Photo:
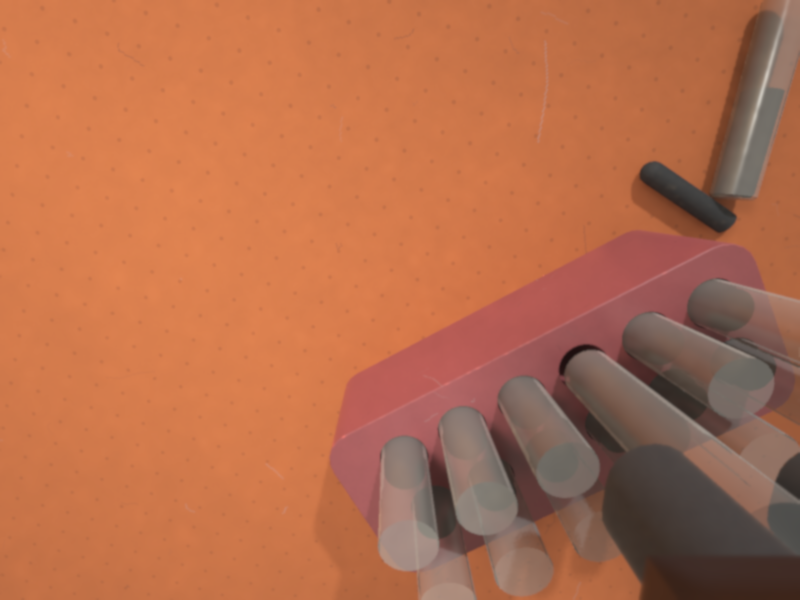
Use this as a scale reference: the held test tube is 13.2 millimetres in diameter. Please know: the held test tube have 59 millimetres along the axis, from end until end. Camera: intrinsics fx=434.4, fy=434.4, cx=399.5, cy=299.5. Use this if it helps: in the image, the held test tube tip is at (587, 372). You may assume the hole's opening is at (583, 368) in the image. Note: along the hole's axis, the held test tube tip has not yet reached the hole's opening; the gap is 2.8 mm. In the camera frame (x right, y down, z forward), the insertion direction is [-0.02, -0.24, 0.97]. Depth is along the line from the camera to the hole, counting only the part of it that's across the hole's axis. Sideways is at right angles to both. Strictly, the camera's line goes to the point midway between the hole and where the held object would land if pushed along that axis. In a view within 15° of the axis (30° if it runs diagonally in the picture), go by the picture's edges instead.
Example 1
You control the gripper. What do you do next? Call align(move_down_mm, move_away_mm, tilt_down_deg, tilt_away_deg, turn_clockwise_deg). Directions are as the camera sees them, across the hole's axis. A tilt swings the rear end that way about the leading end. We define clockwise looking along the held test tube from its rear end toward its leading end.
align(-0.2, 0.2, 0, 0, 0)

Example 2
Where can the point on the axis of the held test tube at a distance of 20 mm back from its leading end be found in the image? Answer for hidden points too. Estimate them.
(626, 407)

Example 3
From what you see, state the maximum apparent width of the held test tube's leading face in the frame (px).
45

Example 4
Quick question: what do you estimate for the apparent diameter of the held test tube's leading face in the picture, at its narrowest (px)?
39

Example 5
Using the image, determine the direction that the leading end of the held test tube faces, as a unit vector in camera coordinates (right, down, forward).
[-0.02, -0.24, 0.97]

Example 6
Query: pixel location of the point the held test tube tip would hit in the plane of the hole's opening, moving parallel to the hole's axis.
(583, 368)
